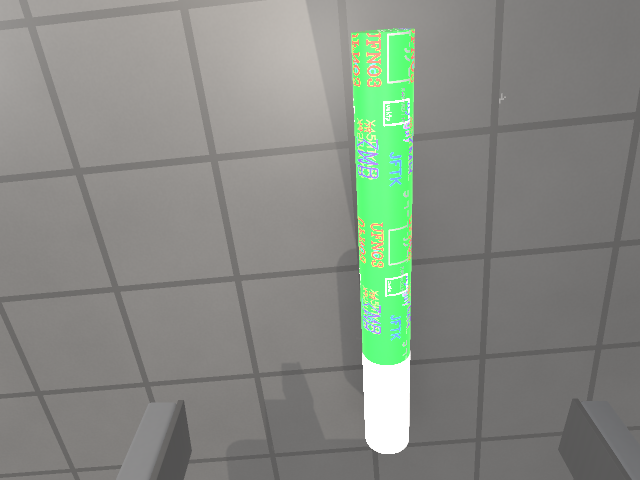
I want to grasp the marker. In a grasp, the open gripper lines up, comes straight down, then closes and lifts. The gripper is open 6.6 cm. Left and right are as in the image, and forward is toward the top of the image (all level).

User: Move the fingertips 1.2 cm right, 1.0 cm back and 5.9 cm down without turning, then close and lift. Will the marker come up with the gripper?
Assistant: No

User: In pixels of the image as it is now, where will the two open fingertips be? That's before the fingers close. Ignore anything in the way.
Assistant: (282, 296) and (508, 295)

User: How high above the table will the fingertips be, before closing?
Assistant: 2.0 cm
